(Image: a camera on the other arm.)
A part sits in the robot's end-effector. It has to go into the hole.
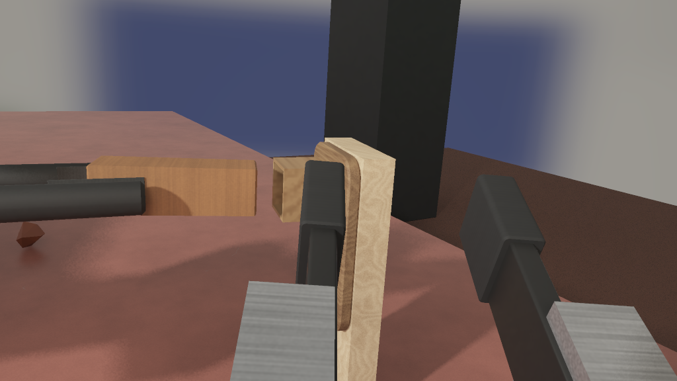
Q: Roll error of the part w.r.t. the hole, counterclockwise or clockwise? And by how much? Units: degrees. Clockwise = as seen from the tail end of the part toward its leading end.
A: Counterclockwise, 1°
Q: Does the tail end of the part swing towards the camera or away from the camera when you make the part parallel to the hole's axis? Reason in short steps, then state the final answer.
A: If it were straight, the part would be seen about 81° from end-on
It's seen about 88° from end-on
Its tail end leans 88 - 81 = 7° away from the camera, so its leading end points towards the camera
So: Towards
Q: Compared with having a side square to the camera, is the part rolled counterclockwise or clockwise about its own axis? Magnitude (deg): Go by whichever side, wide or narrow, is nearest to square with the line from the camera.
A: Clockwise, 14°
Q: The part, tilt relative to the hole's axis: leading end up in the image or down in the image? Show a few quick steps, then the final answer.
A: Leading end at (256, 187)
30 mm back along its center line: (184, 185)
If it were straight, that would be at (184, 189)
The difference has a component of 3.1 px up in the image
At about 2.39 px/mm, that's 3.1 / 2.39 = 1.3 mm
Its tail end leans asin(1.3 / 30) = 2° that way, so its leading end points down in the image
So: Down
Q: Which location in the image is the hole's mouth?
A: (277, 188)
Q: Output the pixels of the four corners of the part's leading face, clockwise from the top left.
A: (256, 162), (257, 171), (256, 214), (255, 202)
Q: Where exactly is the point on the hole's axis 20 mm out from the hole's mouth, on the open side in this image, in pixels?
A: (232, 189)
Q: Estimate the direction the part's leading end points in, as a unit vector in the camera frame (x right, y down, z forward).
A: [0.98, 0.02, 0.20]
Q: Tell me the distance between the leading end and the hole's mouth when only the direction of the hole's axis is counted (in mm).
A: 10.3 mm
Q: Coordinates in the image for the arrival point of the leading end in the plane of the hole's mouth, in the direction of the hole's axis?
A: (279, 186)
